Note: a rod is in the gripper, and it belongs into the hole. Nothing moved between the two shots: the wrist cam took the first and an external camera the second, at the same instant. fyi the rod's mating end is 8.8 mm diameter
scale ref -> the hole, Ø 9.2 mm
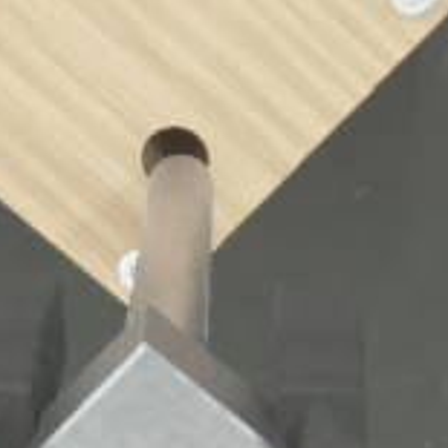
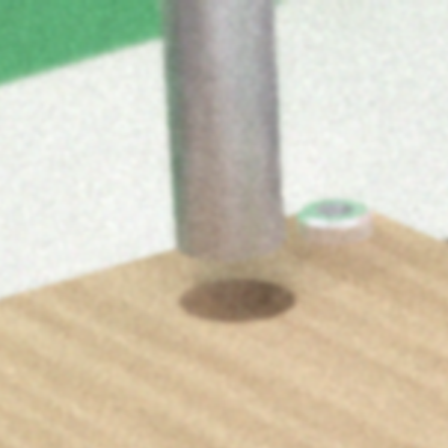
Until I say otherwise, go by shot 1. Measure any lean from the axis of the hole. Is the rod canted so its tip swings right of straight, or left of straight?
Left
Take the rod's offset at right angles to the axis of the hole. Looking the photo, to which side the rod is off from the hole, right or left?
Right
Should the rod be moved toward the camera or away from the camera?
toward the camera
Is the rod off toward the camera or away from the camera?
away from the camera
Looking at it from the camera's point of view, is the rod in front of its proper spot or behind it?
behind
